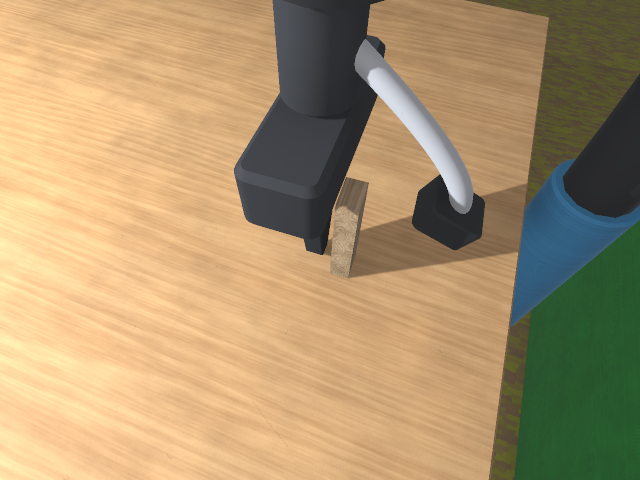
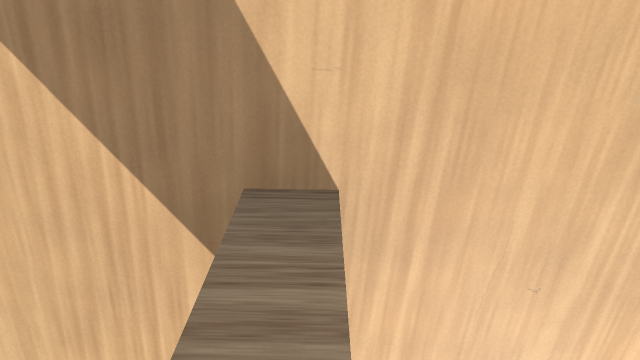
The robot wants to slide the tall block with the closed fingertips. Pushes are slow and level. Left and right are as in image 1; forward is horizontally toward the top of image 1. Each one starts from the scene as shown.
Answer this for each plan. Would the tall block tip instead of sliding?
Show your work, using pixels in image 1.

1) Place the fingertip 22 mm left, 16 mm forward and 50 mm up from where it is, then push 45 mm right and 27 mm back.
Center of mass: (347, 232)
Path: (291, 201) to (345, 228)
The push is 56 mm up, and the edge of the base is 9 mm past the center of mass.
Tipping takes table friction over about 0.2, and most tables have more.
Answer: Yes

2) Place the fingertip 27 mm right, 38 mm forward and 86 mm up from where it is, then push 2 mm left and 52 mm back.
Center of mass: (347, 232)
Path: (351, 152) to (351, 203)
The push is 92 mm up, and the edge of the base is 15 mm past the center of mass.
Tipping takes table friction over about 0.2, and most tables have more.
Answer: Yes
